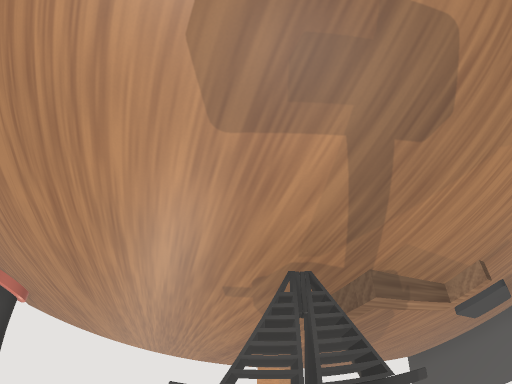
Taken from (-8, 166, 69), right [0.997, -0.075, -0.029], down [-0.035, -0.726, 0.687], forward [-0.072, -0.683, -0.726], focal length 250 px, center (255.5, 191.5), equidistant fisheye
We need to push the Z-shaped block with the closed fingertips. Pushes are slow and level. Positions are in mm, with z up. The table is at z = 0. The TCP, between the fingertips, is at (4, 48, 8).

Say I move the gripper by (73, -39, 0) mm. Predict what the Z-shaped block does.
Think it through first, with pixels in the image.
The push goes from (298, 274) to (397, 291).
In the image, it goes mostly right.
The center of mass is at (415, 294).
The push's line passes through the center of mass.
Pushing right, through the center of mass, slides it with almost no turn.
Answer: It slides along with almost no turn.

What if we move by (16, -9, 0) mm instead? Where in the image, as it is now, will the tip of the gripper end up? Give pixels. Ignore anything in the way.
(325, 280)

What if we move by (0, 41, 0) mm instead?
(304, 227)
